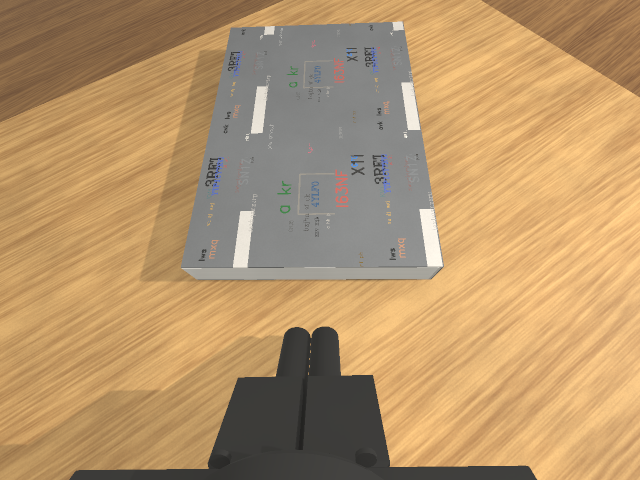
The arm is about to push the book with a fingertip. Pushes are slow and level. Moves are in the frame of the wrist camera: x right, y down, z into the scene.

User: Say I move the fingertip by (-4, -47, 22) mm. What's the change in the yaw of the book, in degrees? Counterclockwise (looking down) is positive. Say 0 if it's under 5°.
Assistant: 0
